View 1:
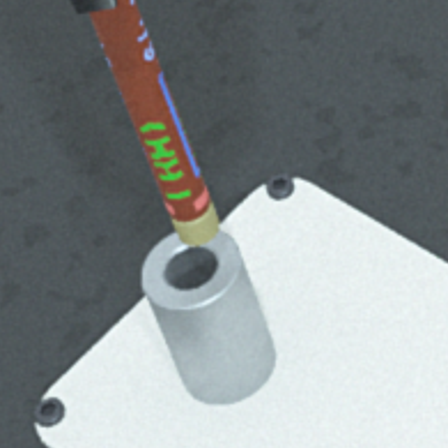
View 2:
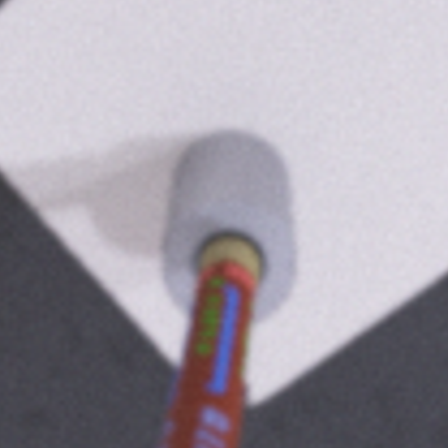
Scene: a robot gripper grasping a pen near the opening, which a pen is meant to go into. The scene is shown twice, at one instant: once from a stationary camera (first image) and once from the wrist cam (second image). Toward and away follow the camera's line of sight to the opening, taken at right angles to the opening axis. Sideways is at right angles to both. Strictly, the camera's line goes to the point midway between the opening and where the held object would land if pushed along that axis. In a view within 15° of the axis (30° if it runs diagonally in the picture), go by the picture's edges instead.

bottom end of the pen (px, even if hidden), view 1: (200, 232)
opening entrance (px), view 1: (190, 266)
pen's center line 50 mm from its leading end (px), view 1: (135, 67)
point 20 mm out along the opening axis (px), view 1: (168, 208)
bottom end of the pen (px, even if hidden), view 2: (230, 264)
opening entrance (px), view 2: (229, 267)
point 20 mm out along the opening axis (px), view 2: (227, 319)
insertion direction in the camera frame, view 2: [0.02, -0.57, 0.82]
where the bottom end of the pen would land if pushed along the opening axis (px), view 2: (230, 239)
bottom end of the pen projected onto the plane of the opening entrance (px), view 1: (211, 261)
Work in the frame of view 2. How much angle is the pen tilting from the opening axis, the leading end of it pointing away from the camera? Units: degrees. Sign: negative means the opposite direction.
-1
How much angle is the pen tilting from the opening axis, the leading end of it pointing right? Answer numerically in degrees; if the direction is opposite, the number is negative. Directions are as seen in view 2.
3
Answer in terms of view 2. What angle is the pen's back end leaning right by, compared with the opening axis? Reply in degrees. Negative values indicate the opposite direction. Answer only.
-3
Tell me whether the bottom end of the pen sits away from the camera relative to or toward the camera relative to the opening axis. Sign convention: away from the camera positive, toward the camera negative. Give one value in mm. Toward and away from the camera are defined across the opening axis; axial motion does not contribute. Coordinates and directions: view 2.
-4.5
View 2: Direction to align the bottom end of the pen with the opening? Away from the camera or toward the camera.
away
